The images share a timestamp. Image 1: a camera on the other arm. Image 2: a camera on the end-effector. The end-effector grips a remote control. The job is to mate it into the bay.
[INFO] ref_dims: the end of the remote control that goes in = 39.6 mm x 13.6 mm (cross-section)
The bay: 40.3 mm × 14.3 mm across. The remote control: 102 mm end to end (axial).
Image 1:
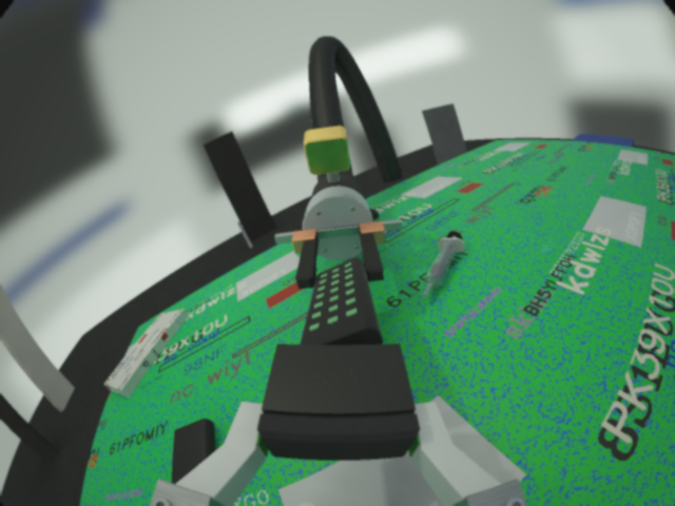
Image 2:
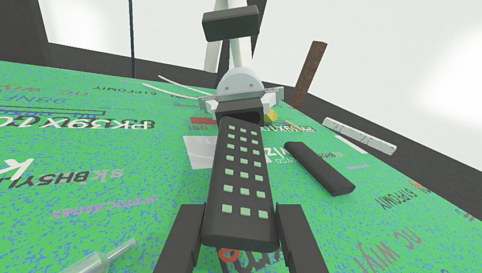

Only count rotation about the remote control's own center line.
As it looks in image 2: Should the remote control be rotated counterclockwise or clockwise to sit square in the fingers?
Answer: counterclockwise
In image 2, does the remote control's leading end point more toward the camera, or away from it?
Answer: away
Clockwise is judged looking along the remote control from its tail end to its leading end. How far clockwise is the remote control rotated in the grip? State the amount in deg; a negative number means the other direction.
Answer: 18
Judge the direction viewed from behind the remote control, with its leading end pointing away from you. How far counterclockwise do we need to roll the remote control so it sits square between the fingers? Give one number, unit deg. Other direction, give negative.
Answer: 18
